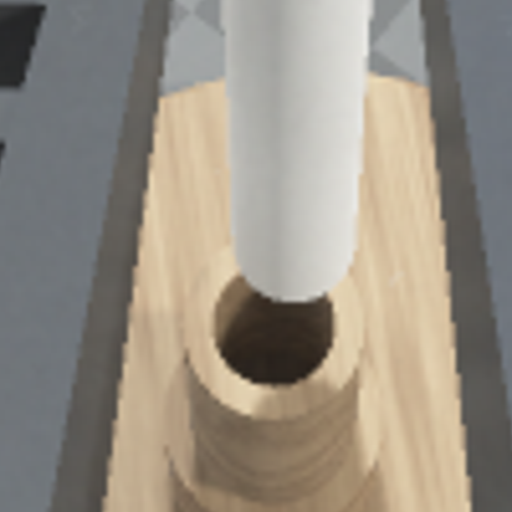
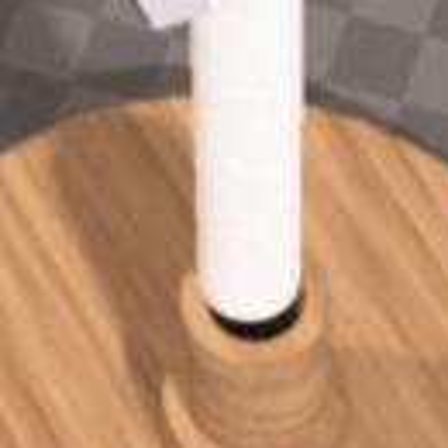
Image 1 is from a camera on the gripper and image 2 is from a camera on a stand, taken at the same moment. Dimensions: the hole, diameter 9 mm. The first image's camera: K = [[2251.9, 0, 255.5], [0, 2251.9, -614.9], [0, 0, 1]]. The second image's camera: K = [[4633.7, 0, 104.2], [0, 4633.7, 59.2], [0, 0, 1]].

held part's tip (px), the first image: x=293, y=239
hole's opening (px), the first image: x=273, y=323
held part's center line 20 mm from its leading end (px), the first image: x=295, y=115
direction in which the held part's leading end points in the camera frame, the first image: [0.01, 0.67, 0.74]
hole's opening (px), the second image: x=255, y=297
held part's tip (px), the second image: x=249, y=274
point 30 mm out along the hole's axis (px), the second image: x=253, y=133
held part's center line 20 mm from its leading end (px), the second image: x=247, y=164
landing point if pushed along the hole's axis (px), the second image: x=250, y=324
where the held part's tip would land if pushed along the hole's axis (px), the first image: x=292, y=291
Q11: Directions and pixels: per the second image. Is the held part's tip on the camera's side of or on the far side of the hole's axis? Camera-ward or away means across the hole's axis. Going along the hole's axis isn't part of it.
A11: camera's side
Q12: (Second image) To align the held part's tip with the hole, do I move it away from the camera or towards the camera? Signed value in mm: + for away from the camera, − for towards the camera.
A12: 2.7
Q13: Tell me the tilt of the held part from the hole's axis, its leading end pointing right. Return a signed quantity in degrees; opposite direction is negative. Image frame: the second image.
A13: 0
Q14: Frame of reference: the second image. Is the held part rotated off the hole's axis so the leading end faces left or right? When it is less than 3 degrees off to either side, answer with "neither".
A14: neither
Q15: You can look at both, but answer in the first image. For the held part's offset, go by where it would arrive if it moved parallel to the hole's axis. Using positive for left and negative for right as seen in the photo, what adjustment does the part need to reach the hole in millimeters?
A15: +1.3 mm
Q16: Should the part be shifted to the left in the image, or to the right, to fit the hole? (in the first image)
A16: It should be shifted to the left.
